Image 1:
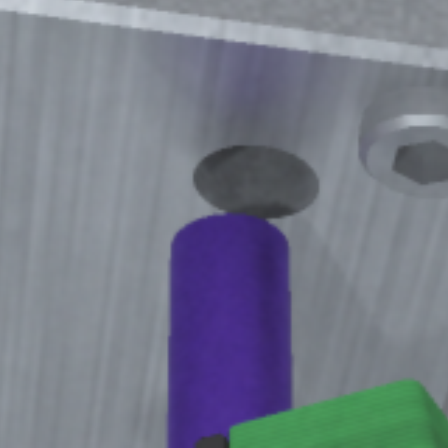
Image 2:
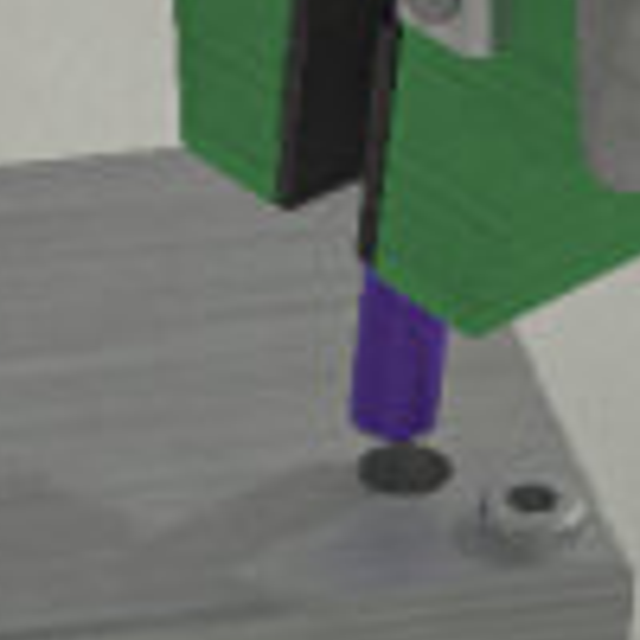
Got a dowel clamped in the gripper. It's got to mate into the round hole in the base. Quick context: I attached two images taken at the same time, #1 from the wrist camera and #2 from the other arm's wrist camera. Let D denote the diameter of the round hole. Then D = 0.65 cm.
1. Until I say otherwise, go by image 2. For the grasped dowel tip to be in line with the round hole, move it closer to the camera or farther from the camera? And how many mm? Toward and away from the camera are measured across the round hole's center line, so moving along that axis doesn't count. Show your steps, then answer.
Image 2: tip at (392, 413), round hole at (404, 469)
Image 1: tip at (229, 250), round hole at (256, 182)
Let g be the gap along the axis, d the offset away from image 2's camera, and s the offset to the right in image 2
s ≈ -0.8 mm
In image 2 it looks 3.6 mm out along the axis: 0.83 g + 0.56 d = 3.6
In image 1 it looks -1.0 mm across the axis (right is positive): -0.96 d + 0.29 s = -1.0
Solving: g = 3.8 mm, d = 0.8 mm
Answer: Closer, 0.8 mm
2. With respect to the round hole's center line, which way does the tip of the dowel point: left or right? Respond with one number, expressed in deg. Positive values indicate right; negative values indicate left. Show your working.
Tip at (392, 413)
10 mm back along its center line: (407, 288)
If it were straight, that would be at (395, 282)
The difference has a component of 12.3 px right
At about 15.7 px/mm, that's 12.3 / 15.7 = 0.8 mm
Its rear end leans asin(0.8 / 10) = 5° that way, so its tip points left
Answer: -5
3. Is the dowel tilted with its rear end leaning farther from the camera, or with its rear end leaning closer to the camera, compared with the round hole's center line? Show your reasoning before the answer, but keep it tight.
If it were straight, the dowel would be seen about 57° from end-on
It's seen about 53° from end-on
Its rear end leans 57 - 53 = 4° closer to the camera, so its tip points farther from the camera
Answer: Closer
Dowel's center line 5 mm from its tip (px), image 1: (230, 334)
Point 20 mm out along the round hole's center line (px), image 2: (410, 203)
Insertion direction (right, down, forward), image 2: [0.03, 0.79, 0.61]
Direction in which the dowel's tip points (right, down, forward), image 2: [-0.05, 0.75, 0.66]
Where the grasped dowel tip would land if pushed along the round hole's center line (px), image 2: (391, 462)
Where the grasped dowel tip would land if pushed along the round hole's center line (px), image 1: (236, 187)
